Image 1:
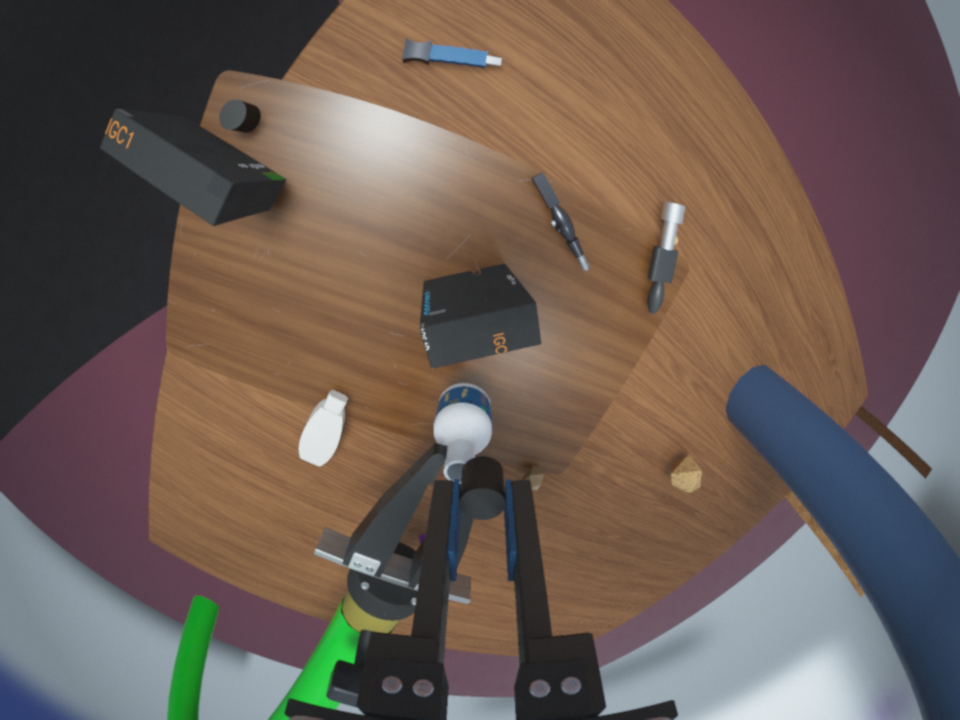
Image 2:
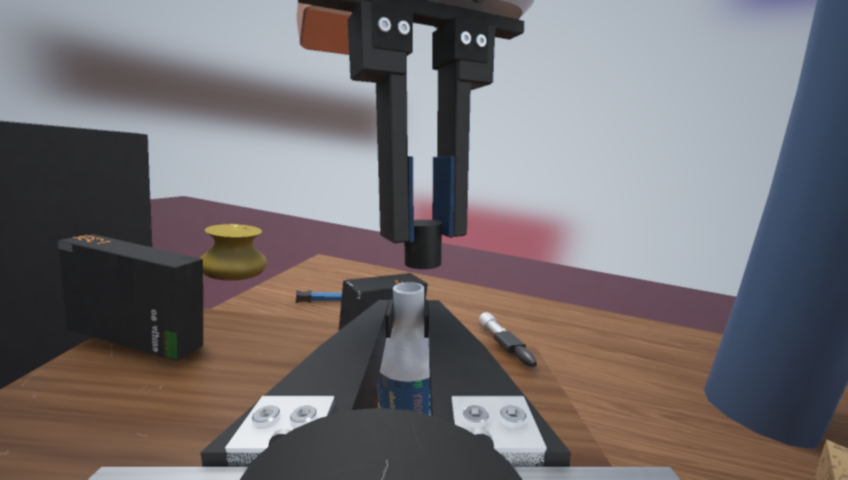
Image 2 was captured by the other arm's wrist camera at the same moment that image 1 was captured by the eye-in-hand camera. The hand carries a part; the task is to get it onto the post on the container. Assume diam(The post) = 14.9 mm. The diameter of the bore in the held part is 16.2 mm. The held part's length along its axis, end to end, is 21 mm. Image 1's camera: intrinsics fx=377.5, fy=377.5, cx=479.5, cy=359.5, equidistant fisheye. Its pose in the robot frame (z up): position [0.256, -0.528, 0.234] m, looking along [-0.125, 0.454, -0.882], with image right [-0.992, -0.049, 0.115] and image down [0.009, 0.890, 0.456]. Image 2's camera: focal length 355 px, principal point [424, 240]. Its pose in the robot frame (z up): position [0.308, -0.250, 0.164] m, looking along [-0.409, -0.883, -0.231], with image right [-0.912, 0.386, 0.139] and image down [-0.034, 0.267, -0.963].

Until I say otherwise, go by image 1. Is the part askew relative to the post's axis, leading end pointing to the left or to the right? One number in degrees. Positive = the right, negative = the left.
0
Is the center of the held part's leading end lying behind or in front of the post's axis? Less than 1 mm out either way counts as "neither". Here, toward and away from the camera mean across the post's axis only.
in front
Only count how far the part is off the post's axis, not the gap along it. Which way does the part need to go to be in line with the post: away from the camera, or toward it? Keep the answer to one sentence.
It needs to go away from the camera.
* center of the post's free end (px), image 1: [459, 472]
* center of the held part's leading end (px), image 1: [482, 471]
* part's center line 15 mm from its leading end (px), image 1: [482, 494]
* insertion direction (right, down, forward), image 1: [0.01, -0.40, 0.92]
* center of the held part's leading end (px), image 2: [423, 264]
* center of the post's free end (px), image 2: [408, 287]
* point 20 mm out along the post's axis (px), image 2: [408, 247]
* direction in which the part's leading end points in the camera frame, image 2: [0.00, 0.97, 0.22]
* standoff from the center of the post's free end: 8 mm
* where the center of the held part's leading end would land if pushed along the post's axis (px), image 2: [423, 279]
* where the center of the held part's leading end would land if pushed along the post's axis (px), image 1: [482, 460]
